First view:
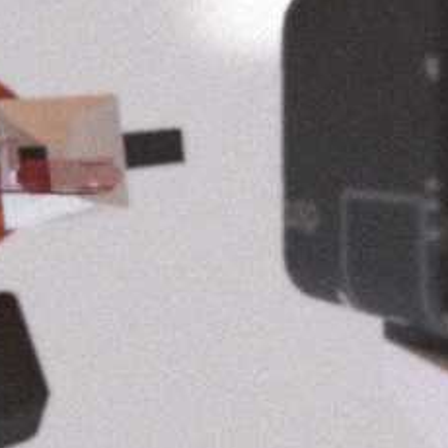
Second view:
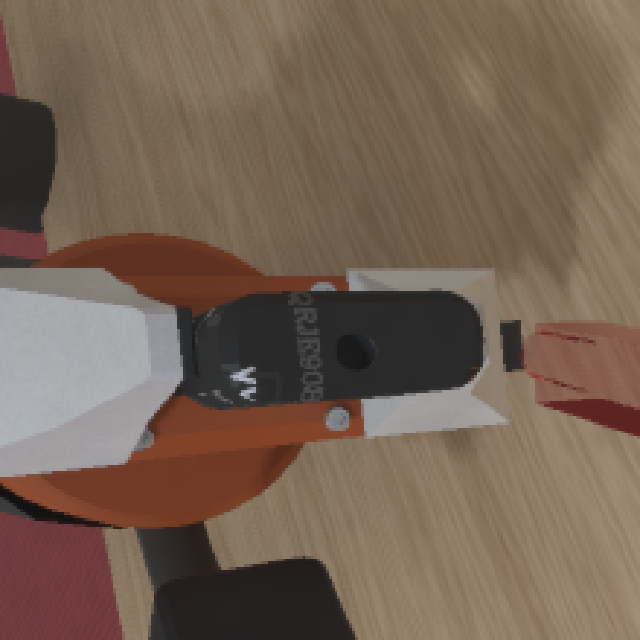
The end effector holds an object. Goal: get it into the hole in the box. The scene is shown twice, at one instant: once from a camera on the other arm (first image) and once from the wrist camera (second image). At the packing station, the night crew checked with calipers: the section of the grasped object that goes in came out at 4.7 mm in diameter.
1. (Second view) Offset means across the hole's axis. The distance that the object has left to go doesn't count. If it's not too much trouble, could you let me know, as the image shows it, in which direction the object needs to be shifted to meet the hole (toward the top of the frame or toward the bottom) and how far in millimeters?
Toward the top of the frame, 4.1 mm
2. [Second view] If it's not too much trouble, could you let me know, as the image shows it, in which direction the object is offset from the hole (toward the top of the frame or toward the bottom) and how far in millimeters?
Toward the bottom of the frame, 4.1 mm
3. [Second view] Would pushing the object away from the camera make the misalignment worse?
No
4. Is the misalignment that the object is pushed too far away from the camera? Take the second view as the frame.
No
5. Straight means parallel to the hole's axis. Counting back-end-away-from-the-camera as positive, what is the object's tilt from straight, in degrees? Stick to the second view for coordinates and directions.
-3 degrees
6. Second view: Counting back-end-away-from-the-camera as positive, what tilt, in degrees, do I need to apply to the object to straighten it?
3 degrees
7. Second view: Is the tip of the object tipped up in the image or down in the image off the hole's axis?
up
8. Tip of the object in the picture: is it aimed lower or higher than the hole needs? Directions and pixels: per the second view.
higher
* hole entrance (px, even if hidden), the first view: (321, 155)
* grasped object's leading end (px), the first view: (109, 176)
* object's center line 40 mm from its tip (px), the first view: (6, 176)
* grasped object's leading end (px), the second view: (541, 354)
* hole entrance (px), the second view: (356, 351)
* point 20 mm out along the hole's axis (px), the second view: (412, 339)
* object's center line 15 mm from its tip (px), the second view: (626, 376)
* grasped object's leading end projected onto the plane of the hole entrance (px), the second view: (328, 386)
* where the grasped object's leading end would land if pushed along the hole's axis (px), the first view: (287, 192)
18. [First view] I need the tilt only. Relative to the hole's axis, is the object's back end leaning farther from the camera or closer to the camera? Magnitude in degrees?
closer, 11°
